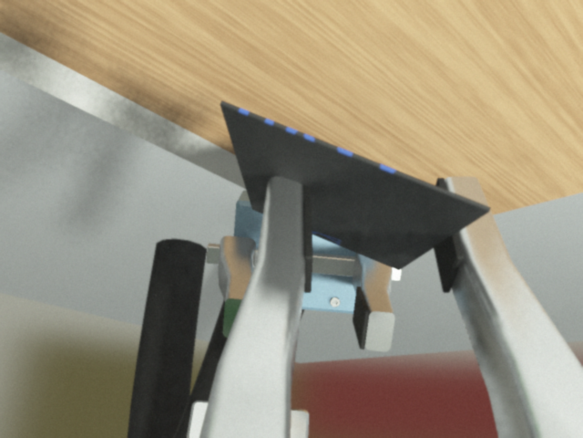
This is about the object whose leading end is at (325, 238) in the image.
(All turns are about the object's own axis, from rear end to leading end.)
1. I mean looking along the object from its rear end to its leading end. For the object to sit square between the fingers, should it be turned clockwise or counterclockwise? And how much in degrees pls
23° counterclockwise
